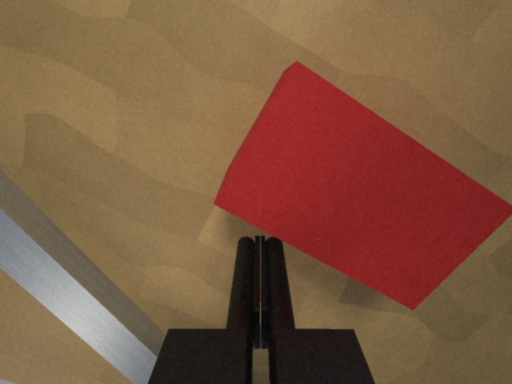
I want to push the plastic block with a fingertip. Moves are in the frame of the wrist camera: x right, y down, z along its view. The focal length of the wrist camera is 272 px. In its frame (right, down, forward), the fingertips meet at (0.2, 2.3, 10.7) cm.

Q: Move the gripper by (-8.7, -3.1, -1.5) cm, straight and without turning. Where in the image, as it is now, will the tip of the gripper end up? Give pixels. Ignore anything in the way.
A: (3, 169)

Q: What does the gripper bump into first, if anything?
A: Nothing

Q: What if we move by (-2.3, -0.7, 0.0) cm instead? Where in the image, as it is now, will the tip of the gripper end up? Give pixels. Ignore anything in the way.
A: (201, 234)
